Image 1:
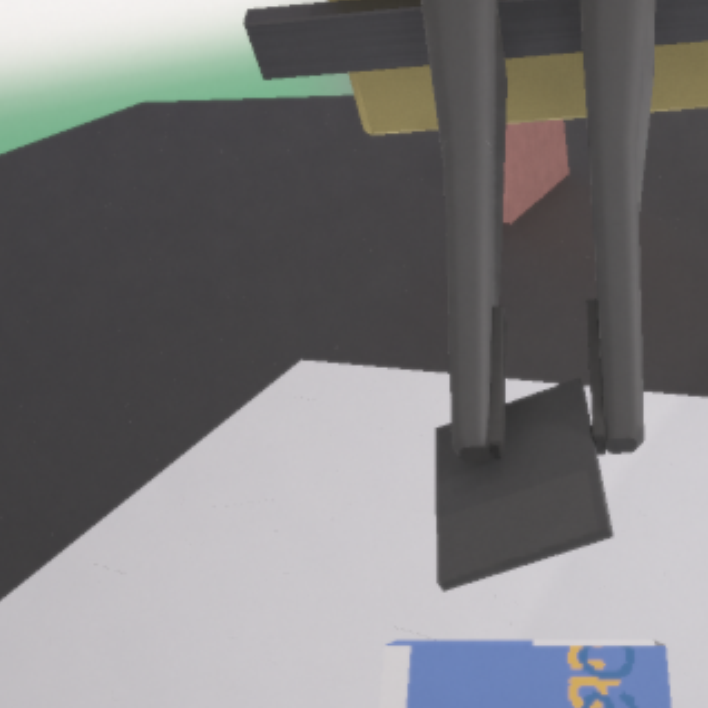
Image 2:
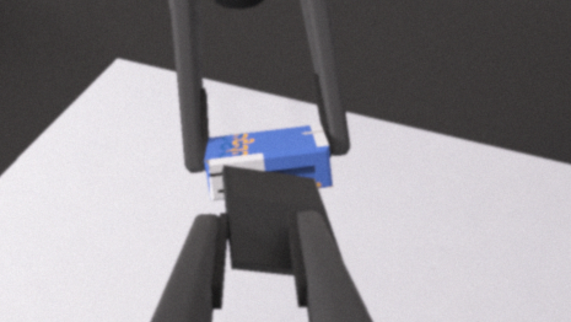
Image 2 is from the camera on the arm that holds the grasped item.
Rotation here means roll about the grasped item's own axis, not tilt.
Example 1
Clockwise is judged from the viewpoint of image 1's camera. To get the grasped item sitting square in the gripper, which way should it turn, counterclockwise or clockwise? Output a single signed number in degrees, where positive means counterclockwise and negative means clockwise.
-16
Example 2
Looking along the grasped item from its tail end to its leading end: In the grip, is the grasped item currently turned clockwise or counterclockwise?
clockwise
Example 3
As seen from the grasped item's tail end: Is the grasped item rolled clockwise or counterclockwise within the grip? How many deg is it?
clockwise, 16°
